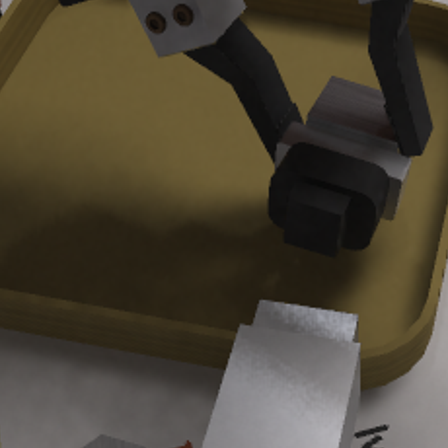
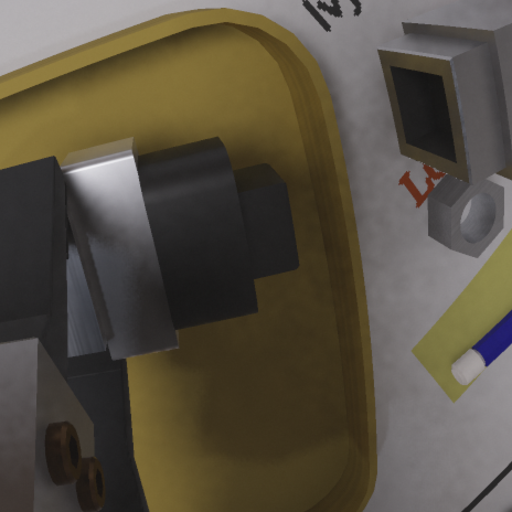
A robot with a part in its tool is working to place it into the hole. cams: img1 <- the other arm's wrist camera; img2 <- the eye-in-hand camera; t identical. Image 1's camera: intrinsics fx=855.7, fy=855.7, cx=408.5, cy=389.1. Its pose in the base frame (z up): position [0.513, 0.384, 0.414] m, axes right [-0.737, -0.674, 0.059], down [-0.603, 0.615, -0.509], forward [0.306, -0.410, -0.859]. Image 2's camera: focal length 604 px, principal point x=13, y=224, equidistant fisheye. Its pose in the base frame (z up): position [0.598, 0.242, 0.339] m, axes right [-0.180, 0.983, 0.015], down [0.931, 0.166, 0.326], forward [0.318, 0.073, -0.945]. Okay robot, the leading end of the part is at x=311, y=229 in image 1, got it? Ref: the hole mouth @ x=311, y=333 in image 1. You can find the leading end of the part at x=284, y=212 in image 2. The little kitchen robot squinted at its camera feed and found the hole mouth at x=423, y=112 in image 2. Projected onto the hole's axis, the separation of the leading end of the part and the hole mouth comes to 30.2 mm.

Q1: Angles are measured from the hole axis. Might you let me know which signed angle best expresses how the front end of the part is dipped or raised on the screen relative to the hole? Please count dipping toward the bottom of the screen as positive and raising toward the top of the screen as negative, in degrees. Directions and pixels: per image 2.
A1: +10°

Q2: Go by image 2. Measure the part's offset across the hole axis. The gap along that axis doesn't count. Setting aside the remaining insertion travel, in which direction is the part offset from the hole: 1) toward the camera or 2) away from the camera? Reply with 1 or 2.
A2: 2

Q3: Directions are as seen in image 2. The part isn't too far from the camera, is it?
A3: Yes, it is.

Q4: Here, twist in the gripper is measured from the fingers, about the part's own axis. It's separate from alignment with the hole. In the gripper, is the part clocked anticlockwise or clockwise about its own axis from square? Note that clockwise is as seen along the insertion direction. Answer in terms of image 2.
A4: anticlockwise

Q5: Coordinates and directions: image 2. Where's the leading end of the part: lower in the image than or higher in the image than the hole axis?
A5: lower

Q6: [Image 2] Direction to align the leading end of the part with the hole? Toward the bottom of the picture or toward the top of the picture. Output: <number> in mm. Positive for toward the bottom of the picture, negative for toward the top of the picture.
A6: -5.5

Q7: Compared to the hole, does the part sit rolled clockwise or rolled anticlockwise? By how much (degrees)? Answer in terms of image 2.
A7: anticlockwise, 6 degrees

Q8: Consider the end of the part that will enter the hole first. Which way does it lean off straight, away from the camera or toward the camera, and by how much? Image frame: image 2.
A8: Toward the camera, 9°

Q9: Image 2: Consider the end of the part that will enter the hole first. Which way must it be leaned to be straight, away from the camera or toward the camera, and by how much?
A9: Away from the camera, 9°
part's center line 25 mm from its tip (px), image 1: x=340, y=174
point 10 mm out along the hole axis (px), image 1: x=320, y=298
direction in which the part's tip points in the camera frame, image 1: [-0.22, 0.70, -0.68]
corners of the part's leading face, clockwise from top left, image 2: x=269, y=164, x=286, y=183, x=299, y=265, x=282, y=237
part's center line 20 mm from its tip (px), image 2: x=164, y=240
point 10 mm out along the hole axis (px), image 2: x=378, y=132
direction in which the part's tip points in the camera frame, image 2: [0.93, -0.22, -0.29]
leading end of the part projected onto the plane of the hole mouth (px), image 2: x=427, y=146
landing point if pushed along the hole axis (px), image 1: x=283, y=330

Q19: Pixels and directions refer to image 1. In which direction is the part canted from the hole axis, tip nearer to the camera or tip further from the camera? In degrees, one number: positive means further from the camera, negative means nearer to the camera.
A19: -11

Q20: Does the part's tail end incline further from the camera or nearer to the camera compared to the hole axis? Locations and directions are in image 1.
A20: further
